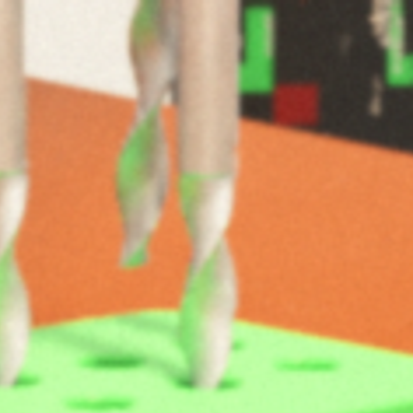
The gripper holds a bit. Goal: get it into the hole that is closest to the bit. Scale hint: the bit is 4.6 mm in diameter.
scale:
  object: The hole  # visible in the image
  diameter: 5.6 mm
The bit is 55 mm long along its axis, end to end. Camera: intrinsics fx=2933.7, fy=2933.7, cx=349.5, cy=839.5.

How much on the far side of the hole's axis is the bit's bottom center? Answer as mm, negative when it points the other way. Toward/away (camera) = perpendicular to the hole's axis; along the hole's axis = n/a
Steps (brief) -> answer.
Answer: Bottom at x=133, y=261, hole at x=110, y=361
Gap along the axis ≈ 8.5 mm
Pushed straight in, it lands at x=134, y=363
Its miss has a component of 1.5 px nearer to the camera
Scale that way ≈ 2.3 px/mm
Offset = 1.5 / 2.3 = 0.7 mm
Final answer: -0.7
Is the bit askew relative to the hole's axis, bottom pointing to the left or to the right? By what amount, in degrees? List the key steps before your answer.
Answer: Bottom at x=133, y=261
20 mm back along its center line: x=157, y=18
If it were straight, that would be at x=131, y=12
The difference has a component of 25.5 px to the right
At about 12.44 px/mm, that's 25.5 / 12.44 = 2.0 mm
Its back end leans asin(2.0 / 20) = 6° that way, so its bottom points to the left
Final answer: left, 6 degrees
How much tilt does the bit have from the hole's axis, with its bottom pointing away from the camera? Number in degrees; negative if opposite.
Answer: 6
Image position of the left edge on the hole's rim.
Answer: x=77, y=361
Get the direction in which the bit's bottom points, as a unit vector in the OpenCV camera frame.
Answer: [-0.13, 0.89, 0.44]
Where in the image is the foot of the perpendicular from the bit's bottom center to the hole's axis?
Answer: x=109, y=260
